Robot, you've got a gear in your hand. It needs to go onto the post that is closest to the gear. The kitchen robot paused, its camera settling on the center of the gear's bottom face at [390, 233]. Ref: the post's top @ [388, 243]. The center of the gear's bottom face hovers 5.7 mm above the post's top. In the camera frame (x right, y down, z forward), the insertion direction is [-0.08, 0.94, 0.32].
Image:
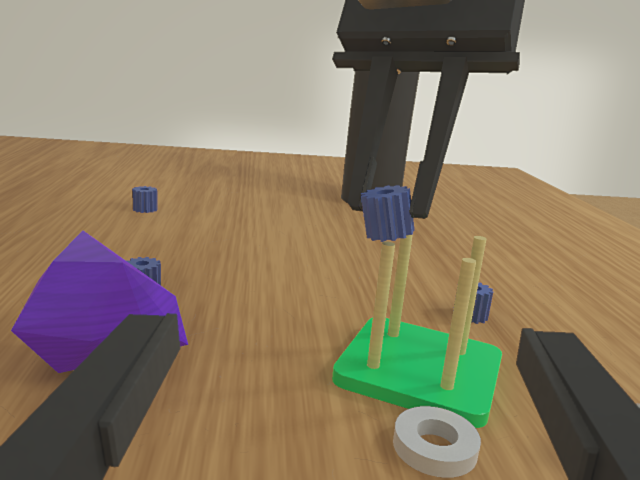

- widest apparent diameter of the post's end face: 13 px
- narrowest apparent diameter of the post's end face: 4 px
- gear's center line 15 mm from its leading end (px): [386, 204]
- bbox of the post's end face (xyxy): [382, 241, 395, 246]
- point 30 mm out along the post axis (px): [395, 185]
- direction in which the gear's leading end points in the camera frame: [0.16, 0.94, 0.30]
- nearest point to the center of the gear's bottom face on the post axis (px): [389, 233]
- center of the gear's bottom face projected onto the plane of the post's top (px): [388, 244]

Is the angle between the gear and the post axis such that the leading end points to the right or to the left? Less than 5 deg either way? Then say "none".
right

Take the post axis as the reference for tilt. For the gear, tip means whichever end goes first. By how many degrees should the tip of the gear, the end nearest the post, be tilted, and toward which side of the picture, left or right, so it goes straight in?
13° to the left

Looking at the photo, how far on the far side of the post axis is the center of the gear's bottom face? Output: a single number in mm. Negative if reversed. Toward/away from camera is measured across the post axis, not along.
-0.7

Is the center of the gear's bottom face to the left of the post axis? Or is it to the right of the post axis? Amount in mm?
0.2 mm right
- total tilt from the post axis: 14 deg
